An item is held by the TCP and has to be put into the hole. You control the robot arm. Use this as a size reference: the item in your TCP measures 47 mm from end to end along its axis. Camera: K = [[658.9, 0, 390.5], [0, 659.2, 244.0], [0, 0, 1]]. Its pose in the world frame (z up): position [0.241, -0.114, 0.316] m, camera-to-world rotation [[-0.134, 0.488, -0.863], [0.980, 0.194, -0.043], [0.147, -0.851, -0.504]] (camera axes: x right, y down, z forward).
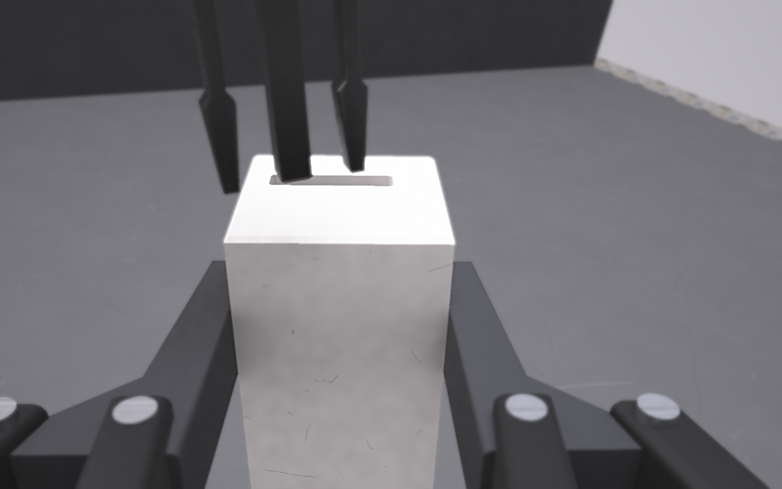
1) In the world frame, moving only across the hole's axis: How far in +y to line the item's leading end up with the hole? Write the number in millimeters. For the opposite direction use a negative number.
-0.3
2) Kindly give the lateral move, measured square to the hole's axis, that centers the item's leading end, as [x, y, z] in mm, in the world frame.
[-23.7, -0.3, 0.0]
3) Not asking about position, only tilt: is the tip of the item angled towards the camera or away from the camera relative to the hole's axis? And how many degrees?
1 deg towards
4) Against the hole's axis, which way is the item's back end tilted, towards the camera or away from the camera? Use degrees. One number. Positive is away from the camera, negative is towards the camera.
1
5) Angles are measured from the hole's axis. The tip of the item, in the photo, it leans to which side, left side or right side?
right
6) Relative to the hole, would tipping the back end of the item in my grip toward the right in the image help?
Yes
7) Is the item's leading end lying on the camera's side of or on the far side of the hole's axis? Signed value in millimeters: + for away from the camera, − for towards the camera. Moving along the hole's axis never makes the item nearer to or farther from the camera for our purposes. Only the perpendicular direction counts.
-23.1
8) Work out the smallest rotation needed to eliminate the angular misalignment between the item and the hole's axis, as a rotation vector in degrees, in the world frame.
[-3, 1, 0]
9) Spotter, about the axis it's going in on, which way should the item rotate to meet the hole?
Clockwise
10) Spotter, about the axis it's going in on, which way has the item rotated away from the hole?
Counterclockwise
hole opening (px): (331, 180)
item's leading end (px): (293, 176)
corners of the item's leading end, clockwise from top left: (219, 182), (356, 160), (366, 171), (224, 194)
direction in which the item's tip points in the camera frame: [0.02, 0.88, 0.48]
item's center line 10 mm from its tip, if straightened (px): (290, 100)
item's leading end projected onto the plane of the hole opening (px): (297, 250)
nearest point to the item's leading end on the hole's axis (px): (330, 117)
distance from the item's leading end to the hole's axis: 23.7 mm
